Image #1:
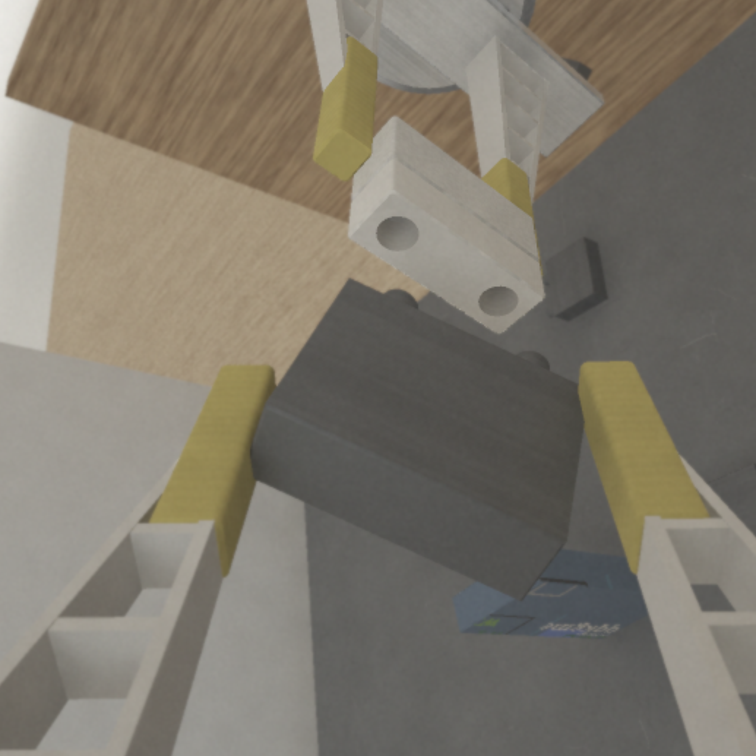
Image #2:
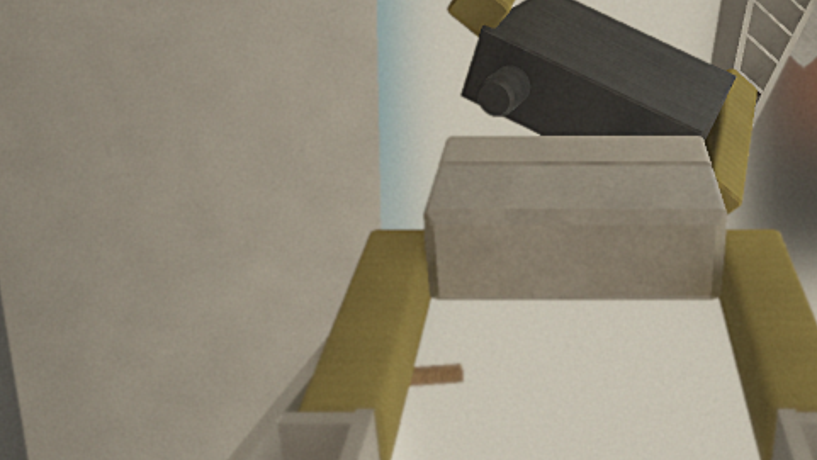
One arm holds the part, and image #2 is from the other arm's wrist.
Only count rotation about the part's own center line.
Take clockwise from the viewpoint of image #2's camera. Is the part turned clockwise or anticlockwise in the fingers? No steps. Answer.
anticlockwise

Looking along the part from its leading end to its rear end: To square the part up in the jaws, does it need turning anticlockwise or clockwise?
clockwise

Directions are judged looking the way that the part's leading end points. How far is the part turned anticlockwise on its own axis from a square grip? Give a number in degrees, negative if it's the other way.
-21.4
